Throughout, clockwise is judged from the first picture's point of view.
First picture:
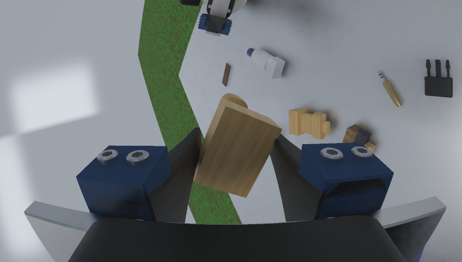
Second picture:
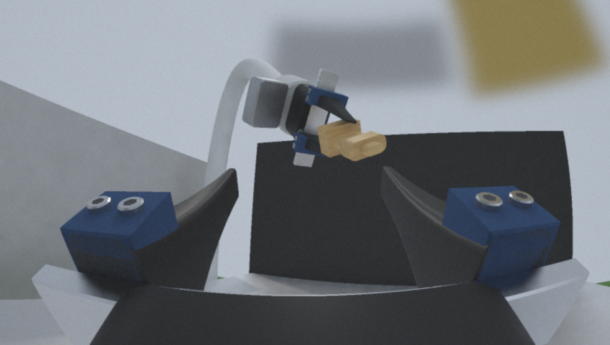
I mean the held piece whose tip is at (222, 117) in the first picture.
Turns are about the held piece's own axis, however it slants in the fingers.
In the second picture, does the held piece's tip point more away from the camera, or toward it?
Toward
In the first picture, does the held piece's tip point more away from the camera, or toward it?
Away
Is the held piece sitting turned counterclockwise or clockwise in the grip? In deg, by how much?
Clockwise, 25°
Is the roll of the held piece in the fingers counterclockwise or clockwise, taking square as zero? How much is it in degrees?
Clockwise, 25°
